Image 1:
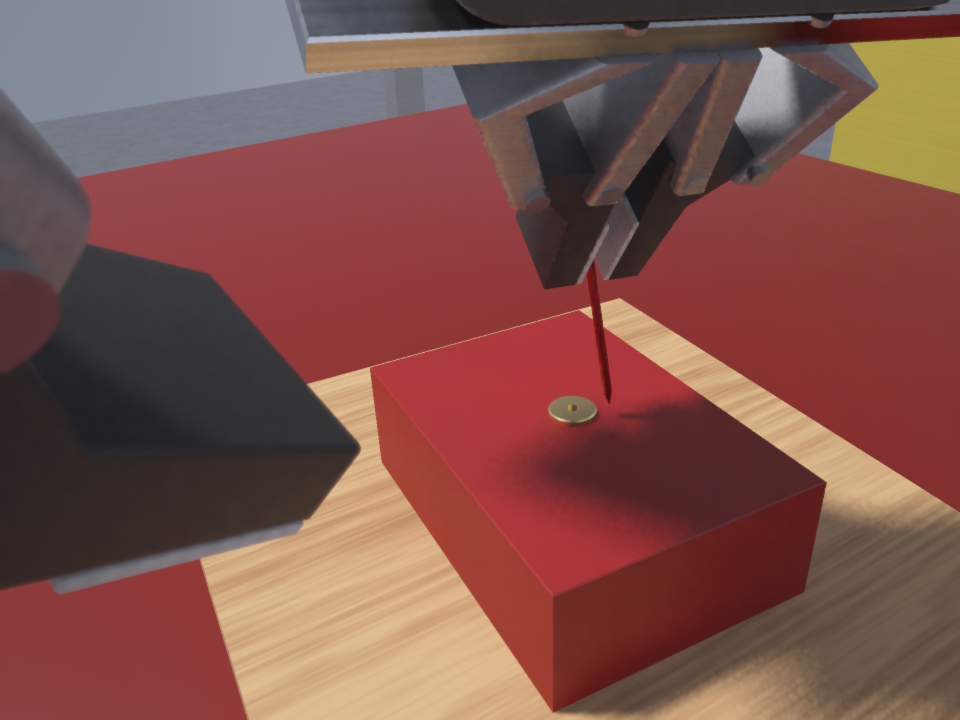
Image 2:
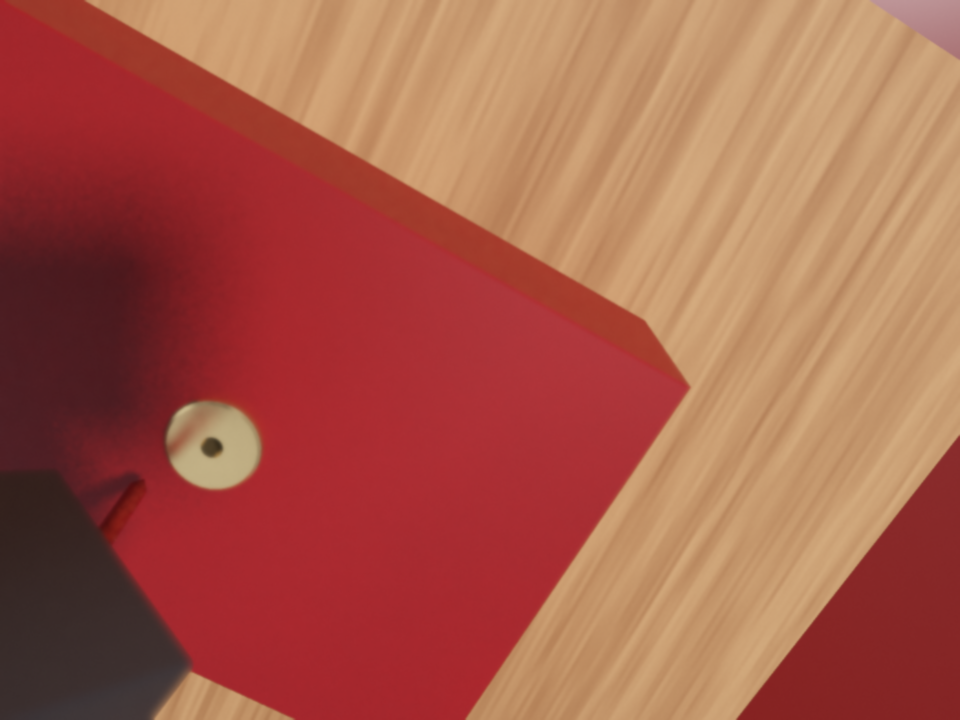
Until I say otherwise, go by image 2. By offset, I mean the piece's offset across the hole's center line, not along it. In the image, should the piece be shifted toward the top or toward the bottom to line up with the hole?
Toward the top
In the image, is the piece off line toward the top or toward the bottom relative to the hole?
Toward the bottom
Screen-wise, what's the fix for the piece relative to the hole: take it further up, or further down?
Take it further up on the screen.
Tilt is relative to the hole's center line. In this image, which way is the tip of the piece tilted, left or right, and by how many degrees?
Left, 7.0 degrees
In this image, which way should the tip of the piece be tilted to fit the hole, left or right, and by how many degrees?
Right, 7.0 degrees
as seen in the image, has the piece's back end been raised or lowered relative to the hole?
it's been raised.
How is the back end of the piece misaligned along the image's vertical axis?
Tilted up
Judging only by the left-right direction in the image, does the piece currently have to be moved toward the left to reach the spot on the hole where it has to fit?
No
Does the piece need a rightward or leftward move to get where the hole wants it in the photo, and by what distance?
Rightward, 8.6 mm
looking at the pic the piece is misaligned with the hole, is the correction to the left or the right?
to the right
